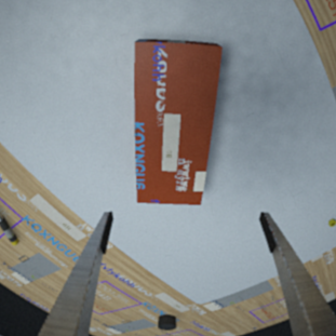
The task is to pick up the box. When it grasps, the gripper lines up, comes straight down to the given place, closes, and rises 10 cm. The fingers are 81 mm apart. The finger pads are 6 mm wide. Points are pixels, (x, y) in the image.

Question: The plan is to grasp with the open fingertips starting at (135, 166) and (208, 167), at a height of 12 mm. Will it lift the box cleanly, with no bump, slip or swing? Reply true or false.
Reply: true
